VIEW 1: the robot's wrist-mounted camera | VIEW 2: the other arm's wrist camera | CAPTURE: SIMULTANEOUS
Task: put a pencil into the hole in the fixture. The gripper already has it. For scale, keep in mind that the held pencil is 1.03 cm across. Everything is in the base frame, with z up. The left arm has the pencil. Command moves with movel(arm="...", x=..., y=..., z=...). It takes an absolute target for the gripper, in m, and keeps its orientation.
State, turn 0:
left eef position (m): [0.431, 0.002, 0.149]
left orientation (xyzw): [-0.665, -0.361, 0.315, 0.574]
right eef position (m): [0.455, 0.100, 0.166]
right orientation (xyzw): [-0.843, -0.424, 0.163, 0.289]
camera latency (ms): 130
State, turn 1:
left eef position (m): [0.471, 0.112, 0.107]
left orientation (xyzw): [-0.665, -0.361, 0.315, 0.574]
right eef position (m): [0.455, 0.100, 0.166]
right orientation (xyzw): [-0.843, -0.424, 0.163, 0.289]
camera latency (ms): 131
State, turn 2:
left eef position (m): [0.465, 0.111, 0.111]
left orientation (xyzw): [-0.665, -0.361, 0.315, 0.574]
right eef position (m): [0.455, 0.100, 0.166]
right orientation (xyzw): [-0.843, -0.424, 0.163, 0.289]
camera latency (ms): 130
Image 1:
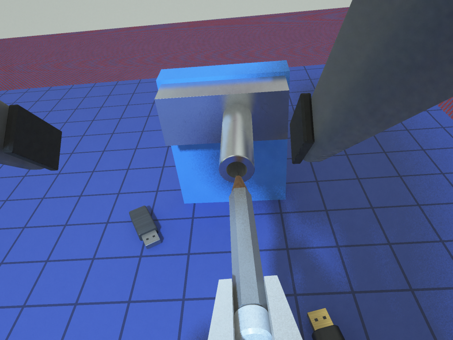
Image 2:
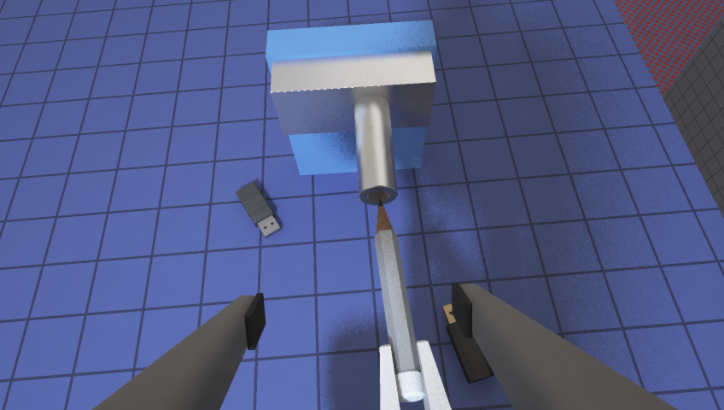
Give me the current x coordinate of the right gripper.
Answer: 0.455 m
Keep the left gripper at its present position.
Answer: movel(arm="left", x=0.465, y=0.111, z=0.111)
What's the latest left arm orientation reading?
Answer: [-0.665, -0.361, 0.315, 0.574]
